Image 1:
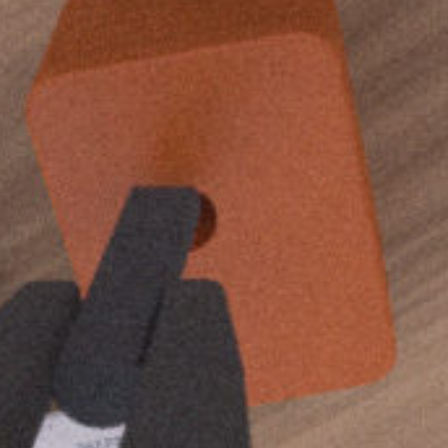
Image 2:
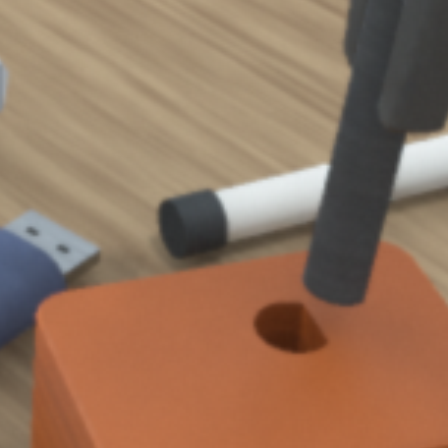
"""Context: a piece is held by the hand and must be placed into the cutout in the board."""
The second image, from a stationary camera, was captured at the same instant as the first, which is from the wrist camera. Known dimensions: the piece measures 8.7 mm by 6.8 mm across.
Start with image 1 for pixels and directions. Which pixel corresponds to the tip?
(164, 205)

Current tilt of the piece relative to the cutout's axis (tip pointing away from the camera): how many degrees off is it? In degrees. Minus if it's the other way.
5.4

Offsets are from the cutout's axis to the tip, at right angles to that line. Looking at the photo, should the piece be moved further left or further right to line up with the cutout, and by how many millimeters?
Further right, 1.8 mm

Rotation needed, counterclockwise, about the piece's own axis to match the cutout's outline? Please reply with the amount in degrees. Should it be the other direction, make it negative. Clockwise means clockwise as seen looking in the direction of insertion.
9.4

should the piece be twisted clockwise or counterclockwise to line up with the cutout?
counterclockwise

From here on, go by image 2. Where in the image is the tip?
(336, 286)

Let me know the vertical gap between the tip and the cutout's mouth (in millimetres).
5.4 mm

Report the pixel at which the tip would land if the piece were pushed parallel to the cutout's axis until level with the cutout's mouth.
(331, 320)

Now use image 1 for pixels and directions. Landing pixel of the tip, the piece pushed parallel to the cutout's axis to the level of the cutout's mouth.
(167, 183)

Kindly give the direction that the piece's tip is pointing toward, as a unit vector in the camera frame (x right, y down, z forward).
[-0.01, -0.36, 0.93]

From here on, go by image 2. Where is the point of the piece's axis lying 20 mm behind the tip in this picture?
(371, 147)

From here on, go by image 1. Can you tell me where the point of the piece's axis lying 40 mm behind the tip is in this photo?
(102, 379)

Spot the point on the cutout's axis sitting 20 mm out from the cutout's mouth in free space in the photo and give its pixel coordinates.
(165, 310)

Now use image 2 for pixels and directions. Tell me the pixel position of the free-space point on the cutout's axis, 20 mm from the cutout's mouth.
(311, 196)

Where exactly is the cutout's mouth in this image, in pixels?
(293, 326)

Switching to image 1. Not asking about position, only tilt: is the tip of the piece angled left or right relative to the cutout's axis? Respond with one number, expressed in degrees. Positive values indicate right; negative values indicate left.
4.5

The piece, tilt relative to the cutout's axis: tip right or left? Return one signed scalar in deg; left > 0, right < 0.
-4.5

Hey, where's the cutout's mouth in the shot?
(177, 219)

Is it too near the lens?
Yes

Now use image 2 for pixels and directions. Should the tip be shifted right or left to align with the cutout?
Left

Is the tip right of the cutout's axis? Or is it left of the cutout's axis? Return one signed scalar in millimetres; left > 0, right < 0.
-4.5
